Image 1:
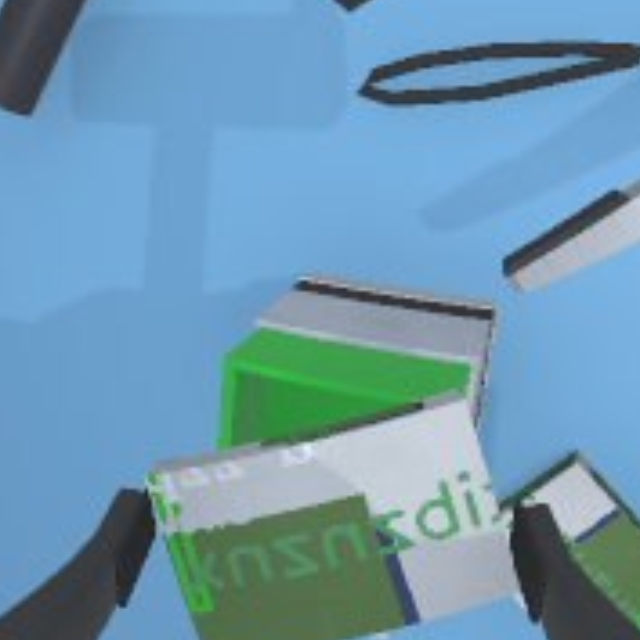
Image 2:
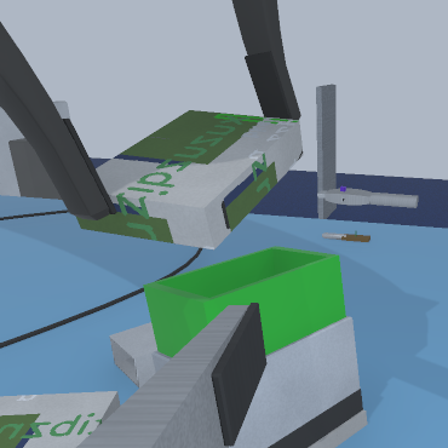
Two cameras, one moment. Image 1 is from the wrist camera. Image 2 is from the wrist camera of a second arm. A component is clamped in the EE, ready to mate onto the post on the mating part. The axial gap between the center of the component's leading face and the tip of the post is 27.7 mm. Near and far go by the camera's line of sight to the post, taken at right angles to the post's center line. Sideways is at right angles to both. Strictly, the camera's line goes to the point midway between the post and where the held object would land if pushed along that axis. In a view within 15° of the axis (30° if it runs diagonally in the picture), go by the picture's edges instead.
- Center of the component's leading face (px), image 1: [335, 523]
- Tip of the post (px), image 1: [329, 450]
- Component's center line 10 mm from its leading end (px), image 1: [334, 540]
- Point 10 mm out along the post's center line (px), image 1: [315, 471]
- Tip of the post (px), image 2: [245, 269]
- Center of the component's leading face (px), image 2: [204, 188]
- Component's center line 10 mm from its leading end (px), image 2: [197, 157]
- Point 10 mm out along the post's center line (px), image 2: [240, 239]
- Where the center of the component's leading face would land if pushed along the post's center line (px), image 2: [220, 277]
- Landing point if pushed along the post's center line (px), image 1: [370, 459]

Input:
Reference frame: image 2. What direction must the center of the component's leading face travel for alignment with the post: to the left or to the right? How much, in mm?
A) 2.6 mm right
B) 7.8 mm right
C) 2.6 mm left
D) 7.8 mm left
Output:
B

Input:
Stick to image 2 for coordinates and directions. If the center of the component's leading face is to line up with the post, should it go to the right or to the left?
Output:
Right

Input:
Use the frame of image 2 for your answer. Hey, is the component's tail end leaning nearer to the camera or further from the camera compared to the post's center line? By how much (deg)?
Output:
21 degrees nearer

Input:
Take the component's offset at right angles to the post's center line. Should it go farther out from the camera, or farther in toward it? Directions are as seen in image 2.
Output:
Farther out from the camera, 4.8 mm.

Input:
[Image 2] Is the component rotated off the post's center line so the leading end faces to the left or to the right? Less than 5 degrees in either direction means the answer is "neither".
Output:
neither

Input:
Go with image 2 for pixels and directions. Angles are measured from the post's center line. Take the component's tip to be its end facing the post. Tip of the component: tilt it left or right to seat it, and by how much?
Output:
Left by 3°

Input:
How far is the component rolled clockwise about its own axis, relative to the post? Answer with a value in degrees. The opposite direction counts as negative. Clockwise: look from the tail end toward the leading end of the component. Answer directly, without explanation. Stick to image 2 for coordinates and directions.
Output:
-24

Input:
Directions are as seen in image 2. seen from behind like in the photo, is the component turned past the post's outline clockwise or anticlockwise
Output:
anticlockwise

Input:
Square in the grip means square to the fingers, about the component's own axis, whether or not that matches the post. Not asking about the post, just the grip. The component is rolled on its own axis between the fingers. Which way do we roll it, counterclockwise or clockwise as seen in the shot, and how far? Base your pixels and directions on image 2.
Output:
Clockwise, 18°

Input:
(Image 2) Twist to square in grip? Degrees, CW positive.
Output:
+18°
